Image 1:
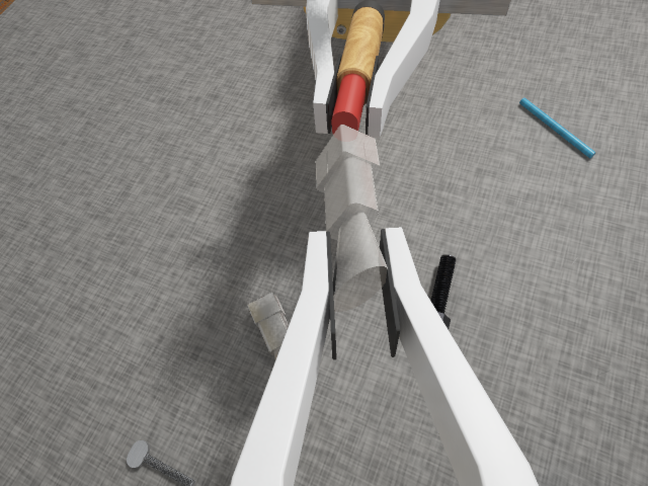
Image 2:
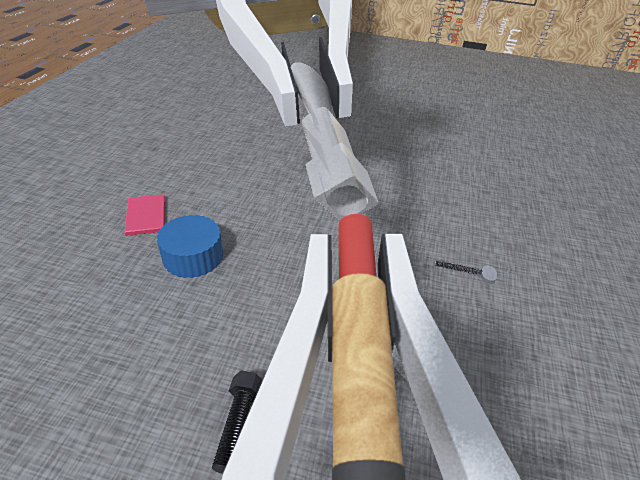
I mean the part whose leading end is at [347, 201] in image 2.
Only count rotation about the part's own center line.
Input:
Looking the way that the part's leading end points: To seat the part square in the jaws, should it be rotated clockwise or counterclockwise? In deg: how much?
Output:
Counterclockwise, 31°
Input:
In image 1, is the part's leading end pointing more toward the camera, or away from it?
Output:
Away
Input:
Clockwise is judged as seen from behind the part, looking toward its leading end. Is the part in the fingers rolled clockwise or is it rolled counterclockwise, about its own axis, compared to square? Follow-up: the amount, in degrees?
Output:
Clockwise, 31°
